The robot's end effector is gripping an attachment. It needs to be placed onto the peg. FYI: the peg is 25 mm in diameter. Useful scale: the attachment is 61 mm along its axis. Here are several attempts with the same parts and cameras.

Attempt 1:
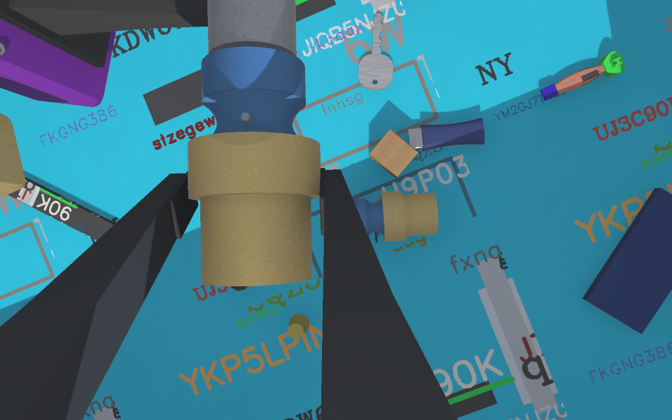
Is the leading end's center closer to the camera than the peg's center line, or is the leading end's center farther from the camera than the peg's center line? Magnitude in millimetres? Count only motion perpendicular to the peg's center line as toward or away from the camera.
0 mm
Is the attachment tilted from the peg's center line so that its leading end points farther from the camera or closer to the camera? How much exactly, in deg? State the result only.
0°
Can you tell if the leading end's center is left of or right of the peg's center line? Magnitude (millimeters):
0 mm
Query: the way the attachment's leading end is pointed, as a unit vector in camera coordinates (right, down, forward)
[-0.02, -1.00, 0.04]
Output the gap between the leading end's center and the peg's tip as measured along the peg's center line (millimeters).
2 mm

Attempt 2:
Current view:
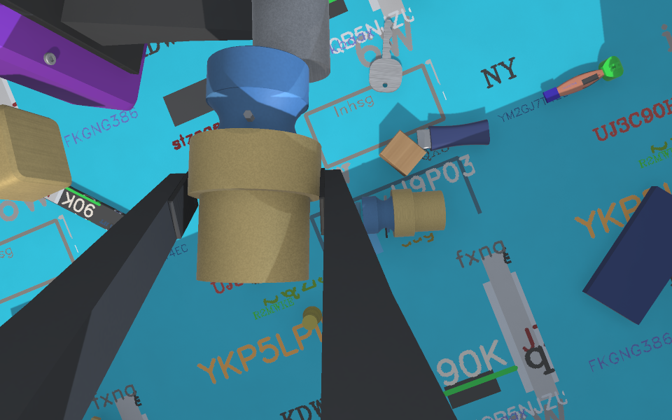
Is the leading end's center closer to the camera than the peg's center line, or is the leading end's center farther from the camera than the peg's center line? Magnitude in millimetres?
Closer, 14 mm
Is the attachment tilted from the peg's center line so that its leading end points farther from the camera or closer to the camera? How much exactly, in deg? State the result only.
Farther, 3°
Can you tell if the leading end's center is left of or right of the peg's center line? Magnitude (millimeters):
Left, 10 mm
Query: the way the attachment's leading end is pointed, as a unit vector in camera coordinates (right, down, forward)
[0.01, -1.00, 0.09]
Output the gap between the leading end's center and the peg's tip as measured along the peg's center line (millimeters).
4 mm

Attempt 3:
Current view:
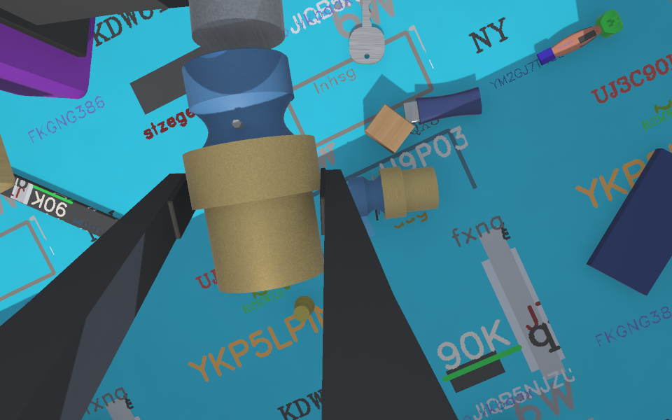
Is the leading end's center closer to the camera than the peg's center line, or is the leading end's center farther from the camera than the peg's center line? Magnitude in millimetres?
Farther, 3 mm
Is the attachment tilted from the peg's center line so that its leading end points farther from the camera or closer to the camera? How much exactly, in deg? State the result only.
Closer, 2°
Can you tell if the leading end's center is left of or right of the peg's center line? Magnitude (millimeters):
Left, 2 mm
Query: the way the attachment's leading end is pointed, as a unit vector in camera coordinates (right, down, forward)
[-0.16, -0.99, -0.07]
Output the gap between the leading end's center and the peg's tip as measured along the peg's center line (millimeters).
7 mm

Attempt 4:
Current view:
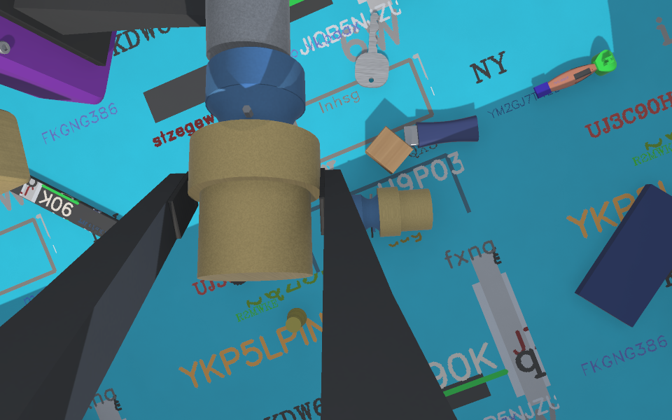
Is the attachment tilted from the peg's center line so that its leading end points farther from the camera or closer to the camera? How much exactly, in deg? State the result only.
Farther, 11°
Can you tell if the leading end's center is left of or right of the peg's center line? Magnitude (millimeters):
Right, 2 mm
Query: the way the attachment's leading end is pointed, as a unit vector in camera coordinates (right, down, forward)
[-0.04, -0.98, 0.22]
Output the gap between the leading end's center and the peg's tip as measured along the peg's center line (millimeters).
5 mm

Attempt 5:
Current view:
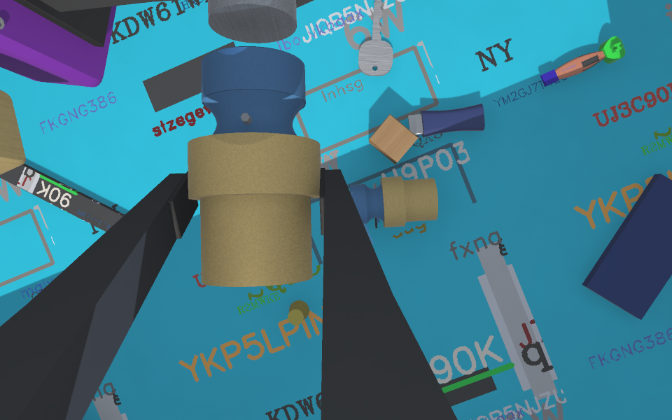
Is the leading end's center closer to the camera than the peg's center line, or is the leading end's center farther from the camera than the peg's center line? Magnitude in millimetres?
0 mm
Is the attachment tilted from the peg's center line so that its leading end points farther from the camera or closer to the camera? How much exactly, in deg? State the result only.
0°
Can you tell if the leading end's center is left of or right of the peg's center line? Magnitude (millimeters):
0 mm
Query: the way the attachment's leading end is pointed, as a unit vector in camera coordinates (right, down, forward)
[-0.02, -1.00, 0.03]
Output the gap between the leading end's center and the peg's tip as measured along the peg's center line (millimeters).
12 mm
